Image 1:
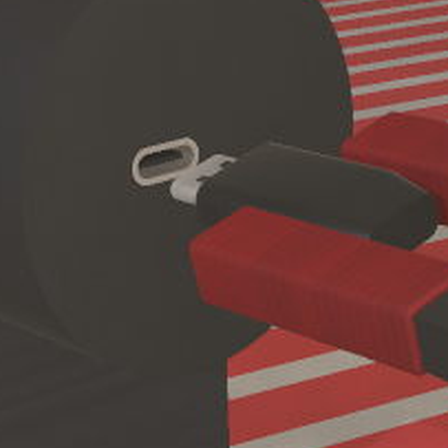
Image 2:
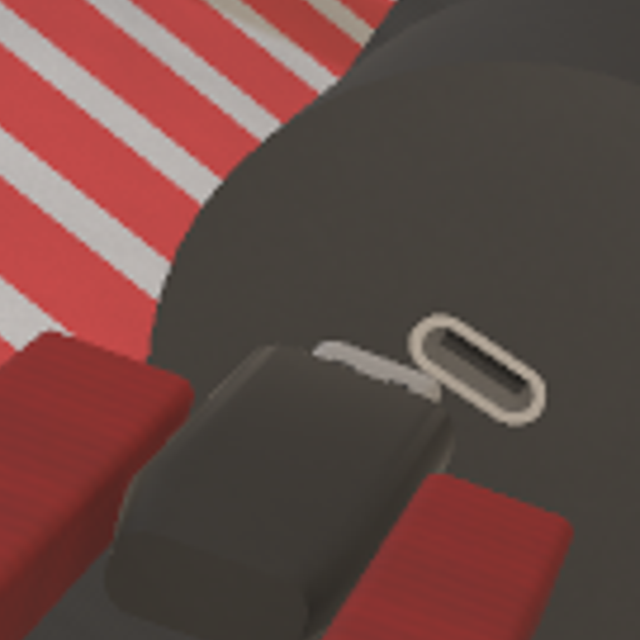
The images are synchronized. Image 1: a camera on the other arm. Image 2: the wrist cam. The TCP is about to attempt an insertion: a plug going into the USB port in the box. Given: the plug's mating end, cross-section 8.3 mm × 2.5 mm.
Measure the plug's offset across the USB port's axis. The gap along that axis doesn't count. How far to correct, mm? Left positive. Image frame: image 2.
-3.2 mm

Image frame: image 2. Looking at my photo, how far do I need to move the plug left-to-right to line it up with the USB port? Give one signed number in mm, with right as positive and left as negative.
+3.2 mm

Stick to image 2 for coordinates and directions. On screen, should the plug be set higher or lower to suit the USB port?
lower

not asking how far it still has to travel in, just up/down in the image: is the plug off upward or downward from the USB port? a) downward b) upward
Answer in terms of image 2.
b

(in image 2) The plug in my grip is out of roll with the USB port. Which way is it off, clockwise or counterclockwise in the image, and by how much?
Counterclockwise, by 15°.

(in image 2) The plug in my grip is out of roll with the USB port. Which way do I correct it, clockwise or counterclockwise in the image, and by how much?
Clockwise, by 15°.

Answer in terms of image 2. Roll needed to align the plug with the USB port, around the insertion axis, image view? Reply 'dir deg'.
cw 15
